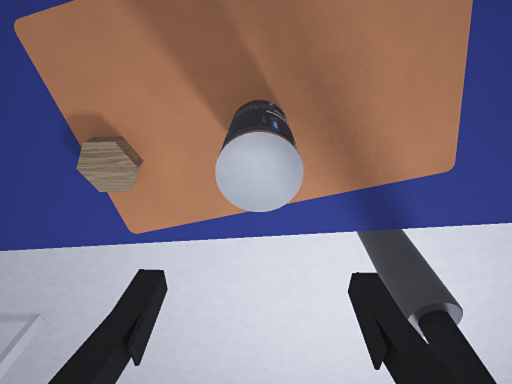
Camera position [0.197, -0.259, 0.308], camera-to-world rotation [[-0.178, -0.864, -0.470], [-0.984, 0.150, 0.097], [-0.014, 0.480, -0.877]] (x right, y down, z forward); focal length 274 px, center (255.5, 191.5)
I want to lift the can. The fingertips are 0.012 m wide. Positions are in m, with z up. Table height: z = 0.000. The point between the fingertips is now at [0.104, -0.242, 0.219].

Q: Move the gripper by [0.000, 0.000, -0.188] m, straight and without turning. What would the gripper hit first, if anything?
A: Nothing

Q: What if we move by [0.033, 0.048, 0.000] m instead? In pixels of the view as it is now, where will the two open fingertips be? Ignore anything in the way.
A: [28, 235] and [228, 238]

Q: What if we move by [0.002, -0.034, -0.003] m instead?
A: [239, 261] and [425, 263]

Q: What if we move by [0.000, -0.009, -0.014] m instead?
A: [192, 255] and [360, 257]

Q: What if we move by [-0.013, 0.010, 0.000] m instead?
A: [155, 301] and [328, 304]
